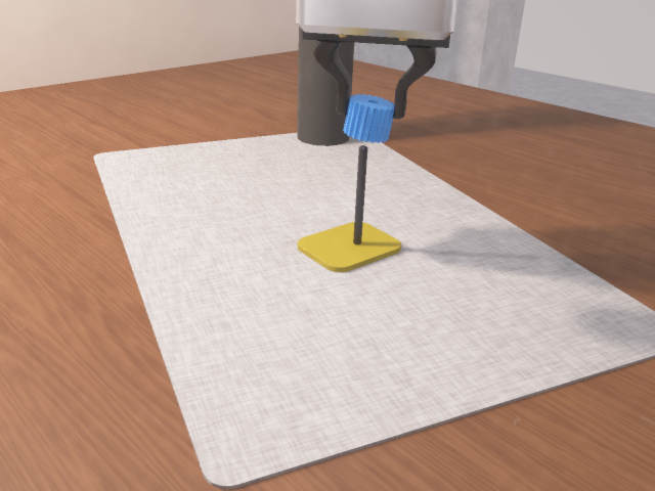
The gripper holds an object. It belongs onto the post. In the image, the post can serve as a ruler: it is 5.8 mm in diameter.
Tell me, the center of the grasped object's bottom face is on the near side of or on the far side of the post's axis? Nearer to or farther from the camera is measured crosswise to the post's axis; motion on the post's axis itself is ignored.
near side
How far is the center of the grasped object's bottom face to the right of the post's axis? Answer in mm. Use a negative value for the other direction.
0.9
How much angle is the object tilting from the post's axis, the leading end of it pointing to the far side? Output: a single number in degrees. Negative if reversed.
1
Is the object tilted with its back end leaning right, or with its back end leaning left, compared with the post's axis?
right
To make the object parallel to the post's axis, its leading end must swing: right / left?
right
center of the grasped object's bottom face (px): (365, 134)
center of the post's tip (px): (363, 146)
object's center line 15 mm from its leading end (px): (370, 111)
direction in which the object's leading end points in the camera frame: [-0.17, 0.86, 0.47]
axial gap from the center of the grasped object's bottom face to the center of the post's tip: 9.1 mm
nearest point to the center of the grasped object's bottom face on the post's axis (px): (364, 132)
